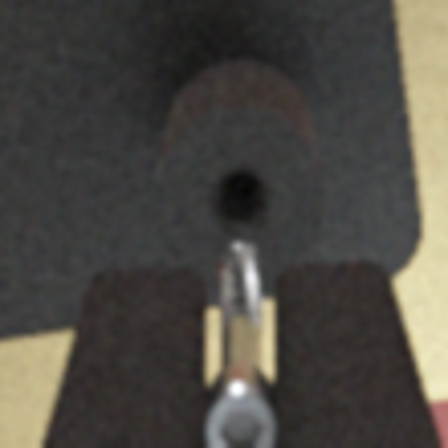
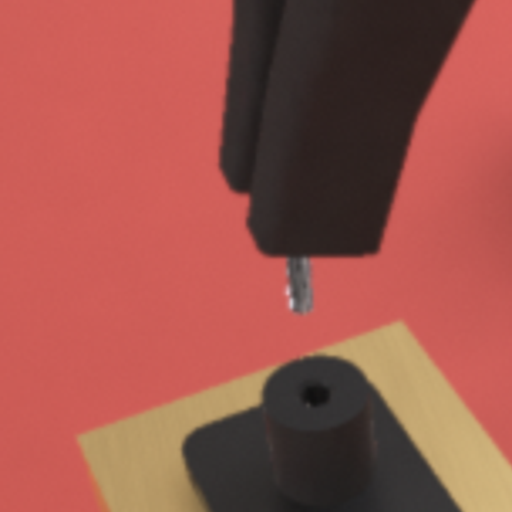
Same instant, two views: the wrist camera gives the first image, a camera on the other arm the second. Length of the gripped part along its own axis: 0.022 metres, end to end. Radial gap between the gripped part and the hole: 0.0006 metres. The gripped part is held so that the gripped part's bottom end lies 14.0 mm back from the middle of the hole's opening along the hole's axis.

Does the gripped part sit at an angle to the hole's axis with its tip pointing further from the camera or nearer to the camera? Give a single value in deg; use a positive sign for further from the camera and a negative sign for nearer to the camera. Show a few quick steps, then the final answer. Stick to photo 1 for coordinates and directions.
Tip at [241, 264]
20 mm back along its center line: [241, 413]
If it were straight, that would be at [242, 396]
The difference has a component of 16.4 px further from the camera
At about 18.9 px/mm, that's 16.4 / 18.9 = 0.9 mm
Its back end leans asin(0.9 / 20) = 3° that way, so its tip points nearer to the camera
So: -3
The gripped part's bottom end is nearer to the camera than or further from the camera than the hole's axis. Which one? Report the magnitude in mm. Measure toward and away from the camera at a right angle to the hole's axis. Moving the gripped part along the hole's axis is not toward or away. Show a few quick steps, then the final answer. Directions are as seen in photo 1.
Photo 1: tip at [241, 264], hole at [240, 200]
Photo 2: tip at [301, 307], hole at [315, 391]
Let g be the gap along the axis, d the offset away from photo 1's camera, and s the offset to the right in photo 1
s ≈ 0.0 mm
In photo 1 it looks 4.0 mm out along the axis: 0.31 g + 0.95 d = 4.0
In photo 2 it looks 10.3 mm out along the axis: 0.74 g + 0.15 d + 0.66 s = 10.3
Solving: g = 14.0 mm, d = -0.4 mm
So: nearer, 0.4 mm
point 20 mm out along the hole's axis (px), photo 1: [241, 303]
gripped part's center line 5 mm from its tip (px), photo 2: [299, 274]
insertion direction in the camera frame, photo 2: [0.06, 0.64, 0.76]
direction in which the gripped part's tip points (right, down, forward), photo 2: [0.02, 0.65, 0.76]
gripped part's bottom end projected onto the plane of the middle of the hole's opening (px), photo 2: [313, 392]
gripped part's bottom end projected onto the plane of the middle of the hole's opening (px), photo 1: [240, 195]
